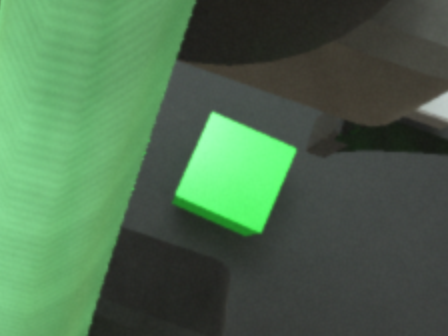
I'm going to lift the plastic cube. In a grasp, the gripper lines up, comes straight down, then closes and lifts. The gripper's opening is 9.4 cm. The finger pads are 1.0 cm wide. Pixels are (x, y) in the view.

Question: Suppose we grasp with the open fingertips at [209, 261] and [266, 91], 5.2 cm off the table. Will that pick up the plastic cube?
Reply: No.
